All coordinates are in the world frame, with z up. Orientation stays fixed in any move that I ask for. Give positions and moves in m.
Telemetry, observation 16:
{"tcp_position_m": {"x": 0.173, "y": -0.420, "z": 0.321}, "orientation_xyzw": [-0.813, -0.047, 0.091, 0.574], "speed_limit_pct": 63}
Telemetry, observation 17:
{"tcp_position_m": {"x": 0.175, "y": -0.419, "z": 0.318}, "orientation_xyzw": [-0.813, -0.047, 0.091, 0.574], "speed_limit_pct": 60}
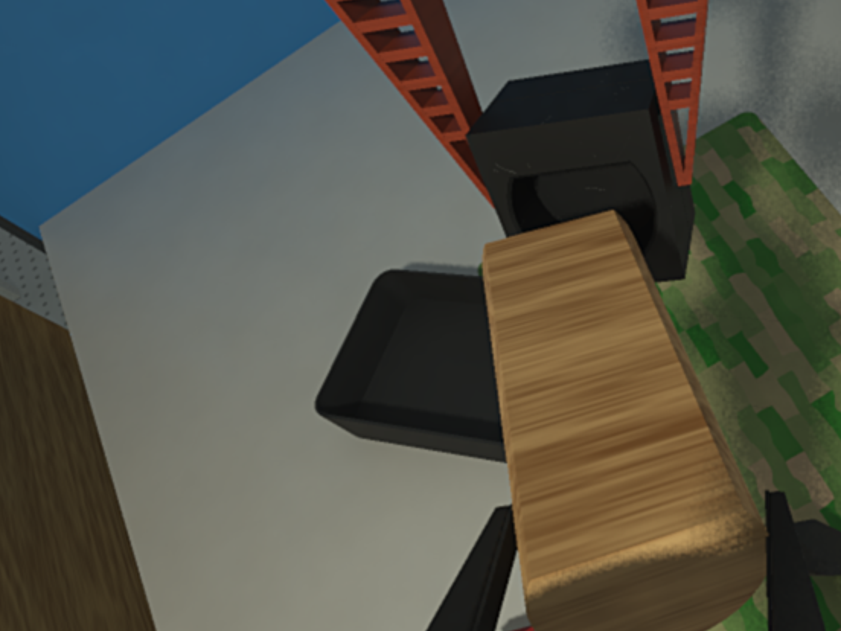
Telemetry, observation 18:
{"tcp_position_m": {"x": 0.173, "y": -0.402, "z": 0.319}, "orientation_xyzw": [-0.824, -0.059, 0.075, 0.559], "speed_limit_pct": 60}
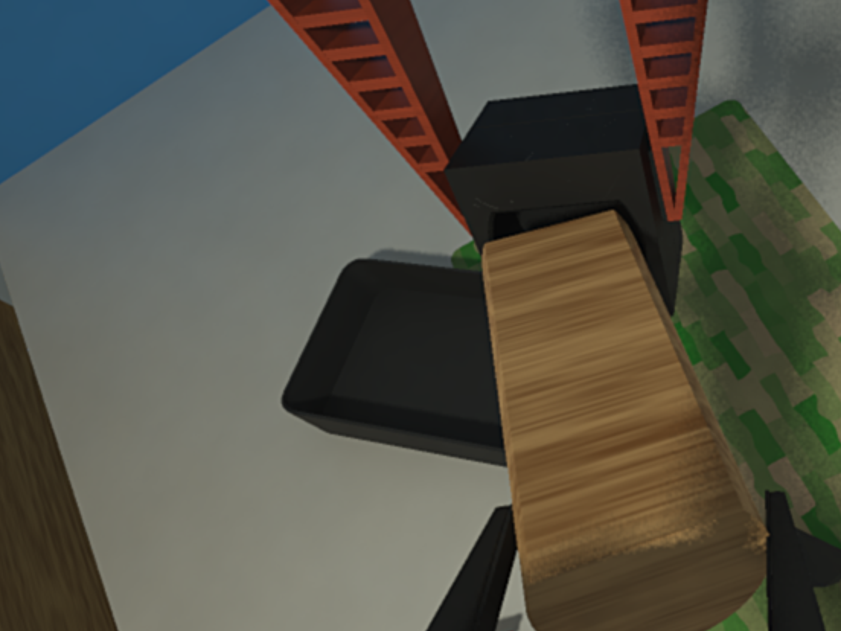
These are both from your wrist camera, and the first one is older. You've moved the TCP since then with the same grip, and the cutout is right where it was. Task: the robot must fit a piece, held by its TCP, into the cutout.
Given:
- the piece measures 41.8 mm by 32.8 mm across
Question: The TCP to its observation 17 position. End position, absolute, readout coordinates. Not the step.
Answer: {"x": 0.175, "y": -0.419, "z": 0.318}
